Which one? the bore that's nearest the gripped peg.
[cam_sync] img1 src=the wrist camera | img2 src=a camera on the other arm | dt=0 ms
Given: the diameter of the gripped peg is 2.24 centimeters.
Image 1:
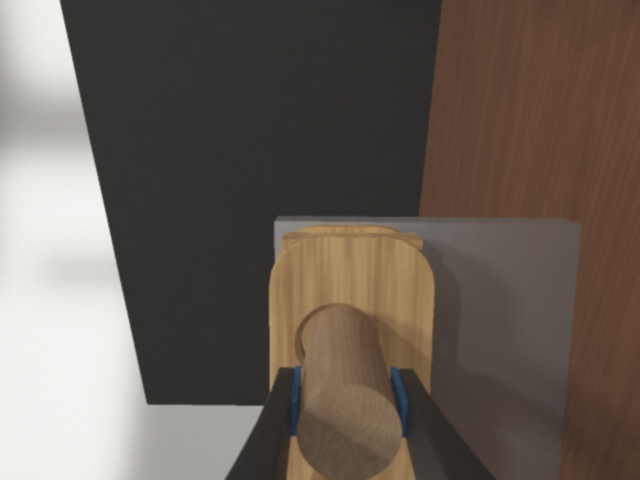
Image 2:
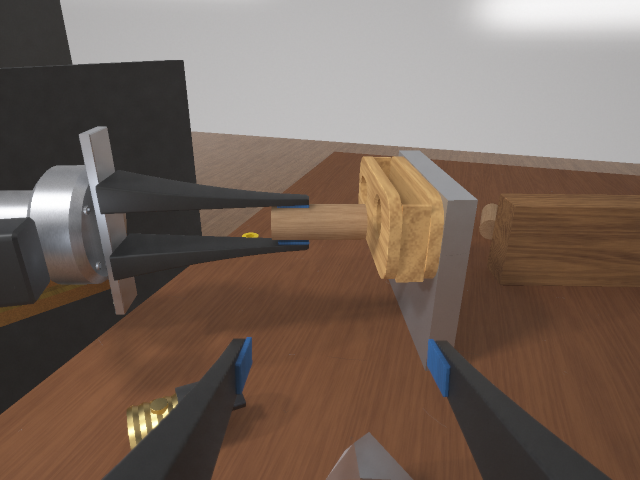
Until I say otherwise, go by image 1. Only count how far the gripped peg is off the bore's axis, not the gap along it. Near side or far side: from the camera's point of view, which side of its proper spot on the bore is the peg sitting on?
Near side
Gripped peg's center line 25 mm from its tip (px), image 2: (324, 221)
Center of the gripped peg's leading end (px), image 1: (342, 339)
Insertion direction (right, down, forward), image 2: [1.00, -0.01, 0.05]
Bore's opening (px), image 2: (376, 216)
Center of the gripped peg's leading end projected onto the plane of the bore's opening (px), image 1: (341, 330)
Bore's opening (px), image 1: (337, 344)
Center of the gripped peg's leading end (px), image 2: (364, 221)
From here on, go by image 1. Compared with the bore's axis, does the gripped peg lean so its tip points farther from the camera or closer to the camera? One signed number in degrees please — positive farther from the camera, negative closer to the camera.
0
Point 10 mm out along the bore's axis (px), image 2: (361, 217)
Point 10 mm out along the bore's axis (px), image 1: (338, 355)
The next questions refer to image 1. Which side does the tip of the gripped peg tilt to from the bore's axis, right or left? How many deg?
1° right
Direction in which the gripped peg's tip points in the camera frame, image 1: [0.02, -0.17, 0.99]
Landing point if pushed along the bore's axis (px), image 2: (378, 221)
